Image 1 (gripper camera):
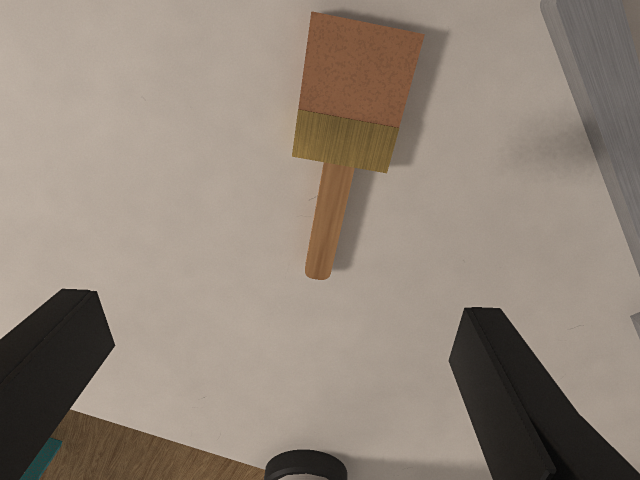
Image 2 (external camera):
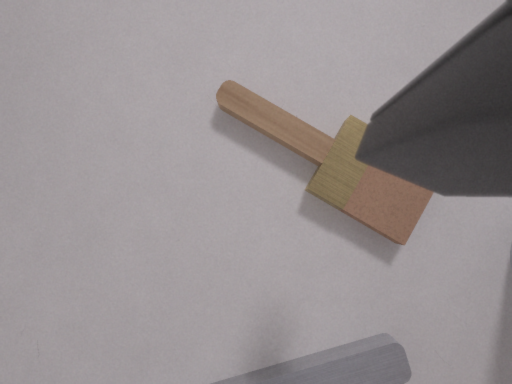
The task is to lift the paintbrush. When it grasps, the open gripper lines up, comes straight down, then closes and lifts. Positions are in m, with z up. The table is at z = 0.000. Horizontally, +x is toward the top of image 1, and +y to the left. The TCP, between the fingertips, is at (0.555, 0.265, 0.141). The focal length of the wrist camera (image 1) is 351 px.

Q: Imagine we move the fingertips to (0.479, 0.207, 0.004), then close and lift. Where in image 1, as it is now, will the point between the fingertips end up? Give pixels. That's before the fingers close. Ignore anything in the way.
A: (391, 274)

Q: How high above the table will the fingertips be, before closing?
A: 0.004 m

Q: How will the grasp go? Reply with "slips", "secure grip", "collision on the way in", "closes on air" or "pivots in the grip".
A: collision on the way in
